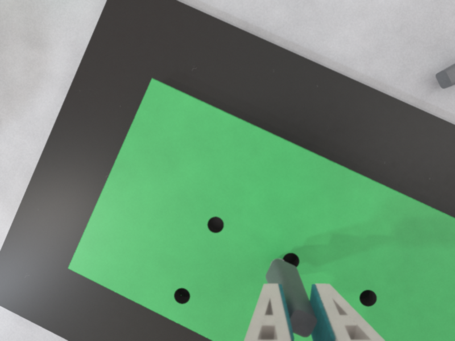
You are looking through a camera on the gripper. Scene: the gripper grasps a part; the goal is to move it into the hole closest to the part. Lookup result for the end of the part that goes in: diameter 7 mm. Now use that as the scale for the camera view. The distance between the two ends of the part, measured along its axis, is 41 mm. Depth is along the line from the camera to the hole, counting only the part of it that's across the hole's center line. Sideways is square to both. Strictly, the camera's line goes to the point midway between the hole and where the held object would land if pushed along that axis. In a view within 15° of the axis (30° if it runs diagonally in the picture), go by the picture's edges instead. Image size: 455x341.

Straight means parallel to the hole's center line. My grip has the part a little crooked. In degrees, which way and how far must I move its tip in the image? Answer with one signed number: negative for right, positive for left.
-2°
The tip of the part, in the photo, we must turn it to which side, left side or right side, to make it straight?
right
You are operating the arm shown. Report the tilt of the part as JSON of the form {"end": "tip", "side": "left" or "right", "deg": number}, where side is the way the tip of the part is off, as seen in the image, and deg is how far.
{"end": "tip", "side": "left", "deg": 2}
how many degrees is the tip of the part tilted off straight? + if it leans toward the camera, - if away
+5°
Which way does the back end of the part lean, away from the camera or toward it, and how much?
Away from the camera, 5 degrees.
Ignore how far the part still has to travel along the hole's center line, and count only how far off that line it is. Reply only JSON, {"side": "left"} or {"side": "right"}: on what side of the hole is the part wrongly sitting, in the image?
{"side": "left"}
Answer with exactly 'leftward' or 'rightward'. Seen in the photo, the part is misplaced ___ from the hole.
leftward
